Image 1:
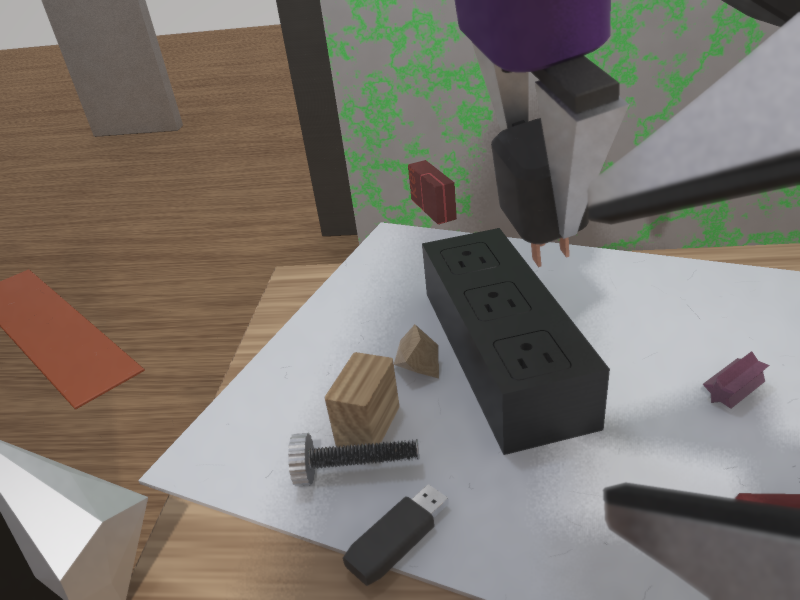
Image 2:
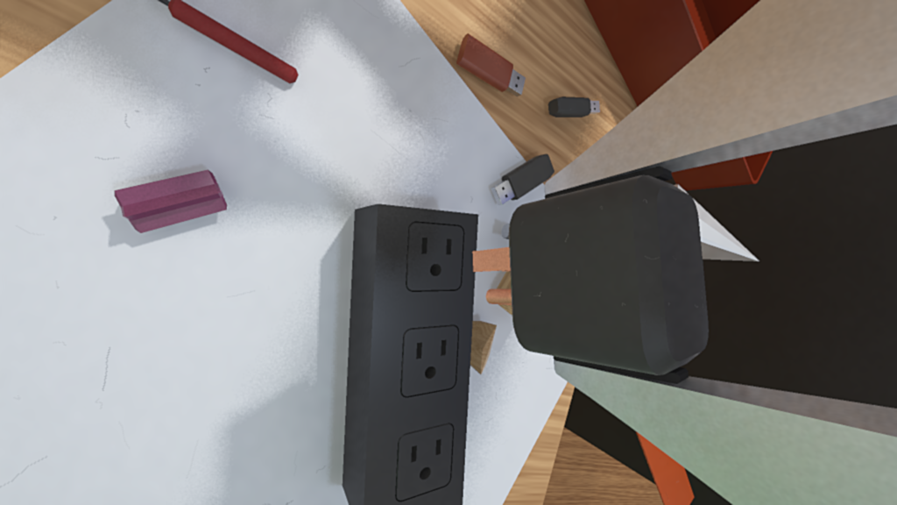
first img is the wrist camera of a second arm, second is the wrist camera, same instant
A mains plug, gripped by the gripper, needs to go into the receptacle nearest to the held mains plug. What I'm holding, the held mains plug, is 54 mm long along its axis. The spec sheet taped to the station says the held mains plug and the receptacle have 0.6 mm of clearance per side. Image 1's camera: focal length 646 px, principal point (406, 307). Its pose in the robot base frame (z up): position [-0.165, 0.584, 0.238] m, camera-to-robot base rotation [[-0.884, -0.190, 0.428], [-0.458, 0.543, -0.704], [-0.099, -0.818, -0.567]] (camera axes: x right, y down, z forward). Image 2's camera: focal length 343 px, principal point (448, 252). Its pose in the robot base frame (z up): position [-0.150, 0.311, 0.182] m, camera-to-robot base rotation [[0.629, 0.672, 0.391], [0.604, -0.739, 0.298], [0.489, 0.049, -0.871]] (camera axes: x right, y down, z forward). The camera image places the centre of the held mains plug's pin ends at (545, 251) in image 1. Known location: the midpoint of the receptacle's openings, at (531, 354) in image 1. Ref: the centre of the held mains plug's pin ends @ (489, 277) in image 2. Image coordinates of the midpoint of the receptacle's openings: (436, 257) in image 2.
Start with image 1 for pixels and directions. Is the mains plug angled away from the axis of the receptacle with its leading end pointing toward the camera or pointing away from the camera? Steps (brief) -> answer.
If it were straight, the mains plug would be seen about 60° from end-on
It's seen about 49° from end-on
Its back end leans 60 - 49 = 11° toward the camera, so its leading end points away from the camera
Answer: Away
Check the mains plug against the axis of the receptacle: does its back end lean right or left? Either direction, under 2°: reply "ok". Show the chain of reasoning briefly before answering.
Leading end at (545, 251)
50 mm back along its center line: (537, 151)
If it were straight, that would be at (548, 140)
The difference has a component of 11.0 px left
At about 2.65 px/mm, that's 11.0 / 2.65 = 4.2 mm
Its back end leans asin(4.2 / 50) = 5° that way, so its leading end points right
Answer: Left
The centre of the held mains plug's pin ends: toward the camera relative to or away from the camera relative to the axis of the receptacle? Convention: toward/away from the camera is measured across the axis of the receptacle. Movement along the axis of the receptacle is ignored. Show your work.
Image 1: leading end at (545, 251), receptacle at (531, 354)
Image 2: leading end at (489, 277), receptacle at (436, 257)
Let g be the gap along the axis, d the offset away from image 1's camera, and s the offset to the right in image 1
s ≈ 5.7 mm
In image 1 it looks 44.5 mm out along the axis: 0.78 g + 0.63 d - 0.01 s = 44.5
In image 2 it looks 4.3 mm across the axis (down is positive): 0.95 d - 0.31 s = 4.3
Solving: g = 52.0 mm, d = 6.4 mm
Answer: Away
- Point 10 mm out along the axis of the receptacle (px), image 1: (531, 337)
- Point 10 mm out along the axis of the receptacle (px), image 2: (446, 258)
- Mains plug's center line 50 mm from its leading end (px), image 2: (661, 272)
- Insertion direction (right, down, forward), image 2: [-0.49, -0.05, 0.87]
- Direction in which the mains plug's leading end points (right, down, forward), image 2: [-0.61, 0.08, 0.78]
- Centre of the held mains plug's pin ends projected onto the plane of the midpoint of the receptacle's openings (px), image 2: (420, 264)
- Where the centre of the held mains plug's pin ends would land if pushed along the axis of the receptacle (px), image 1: (543, 346)
